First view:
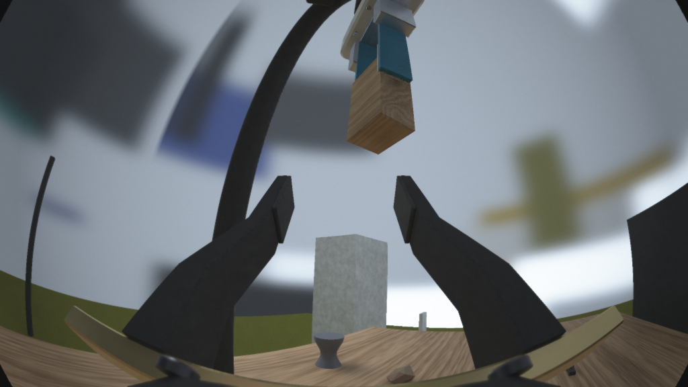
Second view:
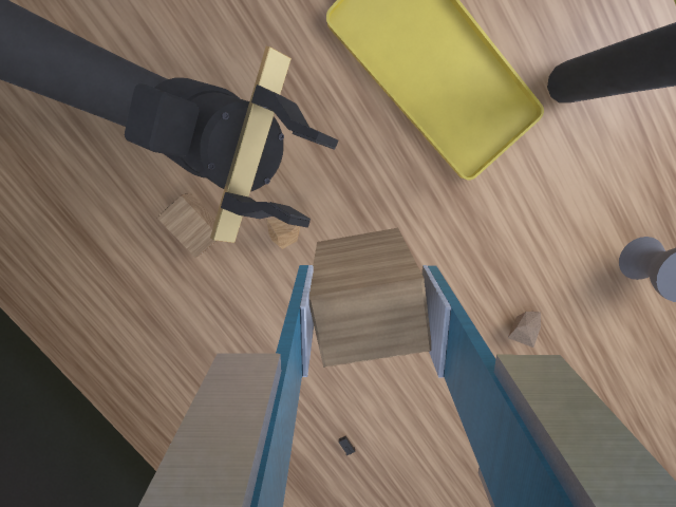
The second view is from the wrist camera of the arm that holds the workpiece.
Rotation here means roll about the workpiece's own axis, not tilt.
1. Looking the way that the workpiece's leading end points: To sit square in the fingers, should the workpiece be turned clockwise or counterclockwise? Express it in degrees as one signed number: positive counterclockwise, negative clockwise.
-10.5
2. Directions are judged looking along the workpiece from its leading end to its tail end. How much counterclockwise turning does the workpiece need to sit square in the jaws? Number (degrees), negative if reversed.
10.5
